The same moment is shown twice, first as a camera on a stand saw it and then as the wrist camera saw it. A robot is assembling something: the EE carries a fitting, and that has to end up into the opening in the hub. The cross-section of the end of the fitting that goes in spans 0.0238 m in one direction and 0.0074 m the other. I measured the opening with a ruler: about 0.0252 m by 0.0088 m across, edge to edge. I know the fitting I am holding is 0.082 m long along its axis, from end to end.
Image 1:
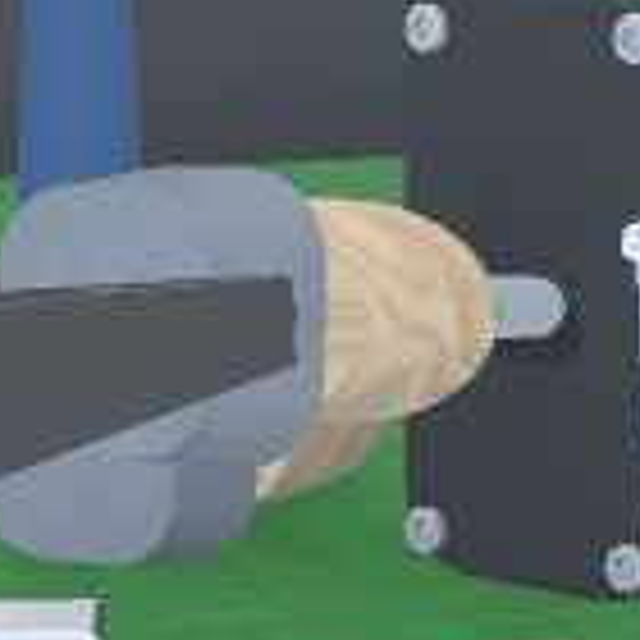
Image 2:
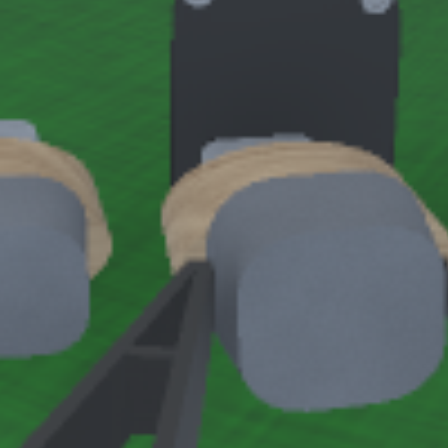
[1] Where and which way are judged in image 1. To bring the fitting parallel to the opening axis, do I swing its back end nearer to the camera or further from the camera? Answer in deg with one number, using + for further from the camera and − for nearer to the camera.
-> 12

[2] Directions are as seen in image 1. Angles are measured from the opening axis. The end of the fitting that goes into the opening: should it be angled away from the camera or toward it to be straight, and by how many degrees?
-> Toward the camera, 12°

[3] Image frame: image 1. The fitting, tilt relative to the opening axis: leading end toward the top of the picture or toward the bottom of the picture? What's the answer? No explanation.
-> Down

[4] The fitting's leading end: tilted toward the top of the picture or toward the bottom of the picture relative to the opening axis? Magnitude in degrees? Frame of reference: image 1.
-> Down, 3°

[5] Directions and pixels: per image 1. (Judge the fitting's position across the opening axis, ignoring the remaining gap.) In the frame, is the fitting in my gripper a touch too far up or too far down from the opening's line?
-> up

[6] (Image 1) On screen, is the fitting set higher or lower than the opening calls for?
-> higher

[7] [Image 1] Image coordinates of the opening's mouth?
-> (504, 327)

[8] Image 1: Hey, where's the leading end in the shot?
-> (488, 304)

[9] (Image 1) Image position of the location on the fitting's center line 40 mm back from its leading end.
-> (313, 312)

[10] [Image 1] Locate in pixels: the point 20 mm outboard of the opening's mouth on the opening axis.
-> (395, 344)

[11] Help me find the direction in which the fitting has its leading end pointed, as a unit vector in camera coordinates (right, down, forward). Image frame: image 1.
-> [0.62, -0.10, 0.78]

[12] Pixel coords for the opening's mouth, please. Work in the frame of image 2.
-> (260, 161)

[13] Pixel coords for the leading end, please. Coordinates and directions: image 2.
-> (257, 153)

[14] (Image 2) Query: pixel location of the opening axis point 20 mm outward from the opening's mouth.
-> (255, 202)

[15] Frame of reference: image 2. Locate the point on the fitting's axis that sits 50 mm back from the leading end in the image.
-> (302, 242)

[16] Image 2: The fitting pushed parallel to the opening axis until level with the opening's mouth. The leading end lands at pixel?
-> (258, 148)

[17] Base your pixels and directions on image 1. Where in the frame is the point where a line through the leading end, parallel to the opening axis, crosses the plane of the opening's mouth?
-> (501, 302)
